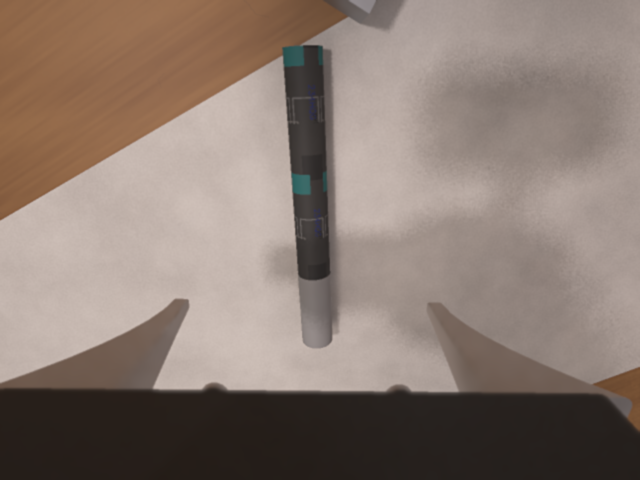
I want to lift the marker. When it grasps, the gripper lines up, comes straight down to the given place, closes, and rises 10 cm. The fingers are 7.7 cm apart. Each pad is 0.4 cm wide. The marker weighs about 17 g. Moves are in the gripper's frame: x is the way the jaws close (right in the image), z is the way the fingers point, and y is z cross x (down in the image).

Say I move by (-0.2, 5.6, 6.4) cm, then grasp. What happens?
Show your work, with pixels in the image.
Open fingertips: (232, 329) and (376, 331)
Their height above the table: 0.6 cm
Way in: clear.
The fingers overlap it by 1.0 cm from their tips.
Width at the pads: 1.5 cm
Once gripped, the pads press on it head-on.
Weight: about 17 g
Center of mass: (311, 215), 6.5 cm horizontally from the middle of where it's gripped
The pads can hold that.
Answer: It's held firmly, and lifts cleanly.

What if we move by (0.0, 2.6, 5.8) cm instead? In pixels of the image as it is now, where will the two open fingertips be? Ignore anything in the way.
(230, 284) and (387, 286)

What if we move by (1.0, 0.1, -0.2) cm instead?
(220, 310) and (459, 313)

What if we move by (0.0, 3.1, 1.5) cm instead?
(209, 351) and (405, 353)

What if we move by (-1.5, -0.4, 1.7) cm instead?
(160, 267) and (375, 271)

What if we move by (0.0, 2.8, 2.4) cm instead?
(214, 331) and (401, 333)

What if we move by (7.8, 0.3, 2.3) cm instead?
(412, 281) and (608, 285)

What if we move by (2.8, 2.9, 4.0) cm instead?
(286, 311) and (455, 314)
